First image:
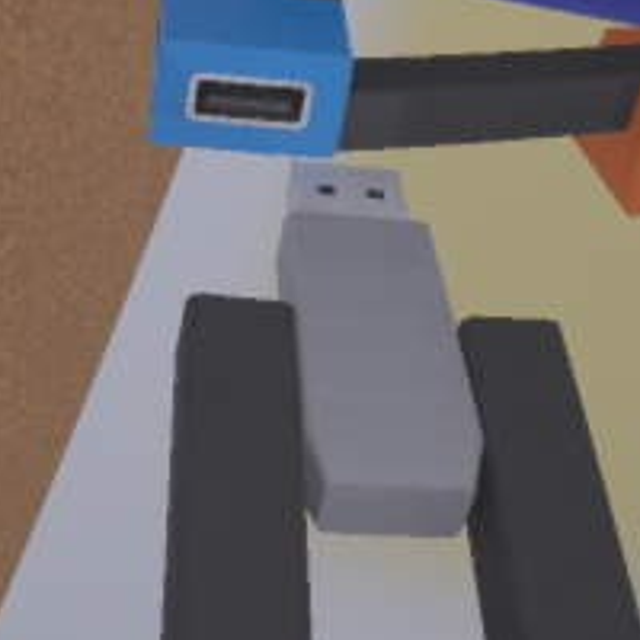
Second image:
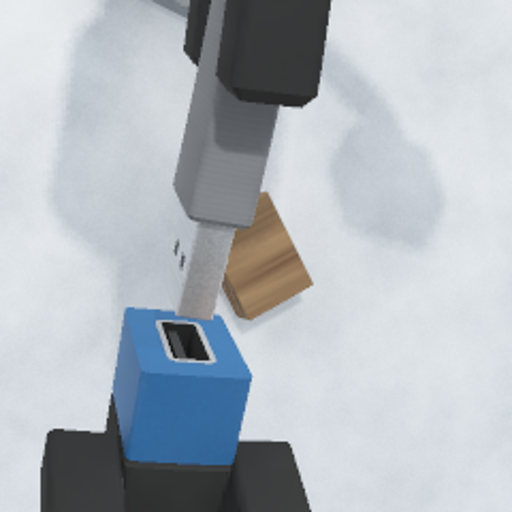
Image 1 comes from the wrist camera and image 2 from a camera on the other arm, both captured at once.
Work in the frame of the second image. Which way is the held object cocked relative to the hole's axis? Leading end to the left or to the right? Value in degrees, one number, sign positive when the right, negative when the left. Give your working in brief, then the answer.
Leading end at (186, 300)
20 mm back along its center line: (224, 143)
If it were straight, that would be at (212, 141)
The difference has a component of 12.0 px to the right
At about 8.49 px/mm, that's 12.0 / 8.49 = 1.4 mm
Its rear end leans asin(1.4 / 20) = 4° that way, so its leading end points to the left
=> -4

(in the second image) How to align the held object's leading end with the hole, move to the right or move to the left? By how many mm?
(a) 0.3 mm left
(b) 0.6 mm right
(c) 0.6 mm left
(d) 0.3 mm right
b

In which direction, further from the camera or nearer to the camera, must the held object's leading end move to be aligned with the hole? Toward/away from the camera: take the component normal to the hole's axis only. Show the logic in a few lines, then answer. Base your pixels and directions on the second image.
The second image: leading end at (186, 300), hole at (184, 340)
The first image: leading end at (342, 180), hole at (249, 101)
Let g be the gap along the axis, d the offset away from the second image's camera, and s the offset to the right in the second image
s ≈ -0.6 mm
In the second image it looks 4.9 mm out along the axis: 0.92 g + 0.38 d = 4.9
In the first image it looks 9.9 mm across the axis (right is positive): -0.93 d + 0.37 s = 9.9
Solving: g = 9.8 mm, d = -10.9 mm
=> further
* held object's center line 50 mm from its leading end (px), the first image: (394, 507)
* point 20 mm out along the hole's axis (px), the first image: (252, 208)
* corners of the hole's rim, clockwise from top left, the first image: (197, 78), (306, 88), (300, 123), (192, 114)
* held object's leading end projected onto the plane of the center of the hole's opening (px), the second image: (173, 372)
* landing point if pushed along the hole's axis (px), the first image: (335, 130)
